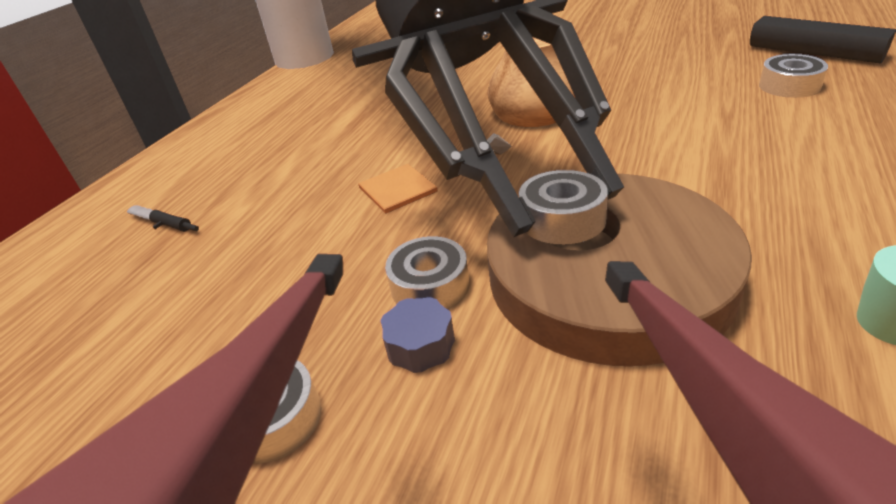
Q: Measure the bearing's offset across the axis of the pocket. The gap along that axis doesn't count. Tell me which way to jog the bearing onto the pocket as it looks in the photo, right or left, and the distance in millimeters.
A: Right, 7.3 millimeters
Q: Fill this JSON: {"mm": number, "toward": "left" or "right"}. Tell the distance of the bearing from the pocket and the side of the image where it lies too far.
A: {"mm": 7.3, "toward": "left"}
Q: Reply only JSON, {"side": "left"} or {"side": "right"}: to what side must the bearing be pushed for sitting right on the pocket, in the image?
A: {"side": "right"}
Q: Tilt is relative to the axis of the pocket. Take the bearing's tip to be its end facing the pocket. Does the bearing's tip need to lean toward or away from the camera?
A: It needs to lean away from the camera.
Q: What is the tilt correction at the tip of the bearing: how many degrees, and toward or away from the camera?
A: 3° away from the camera
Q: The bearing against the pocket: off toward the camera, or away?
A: toward the camera
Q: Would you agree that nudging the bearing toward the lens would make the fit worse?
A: Yes
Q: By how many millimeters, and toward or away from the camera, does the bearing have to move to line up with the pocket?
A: 5.9 mm away from the camera.
